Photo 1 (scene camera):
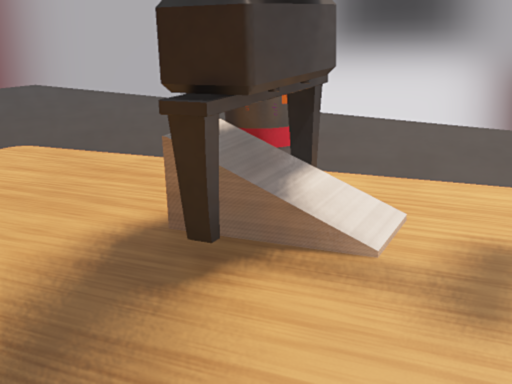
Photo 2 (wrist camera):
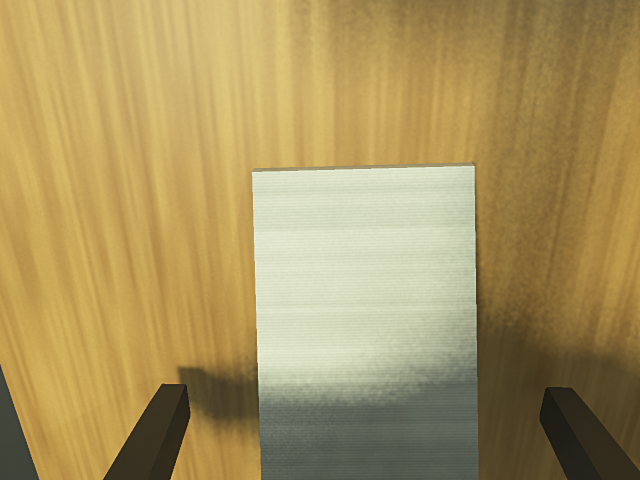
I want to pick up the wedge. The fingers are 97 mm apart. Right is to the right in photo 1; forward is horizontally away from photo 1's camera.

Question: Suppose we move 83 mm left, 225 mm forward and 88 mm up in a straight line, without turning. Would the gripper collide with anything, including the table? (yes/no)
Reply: yes
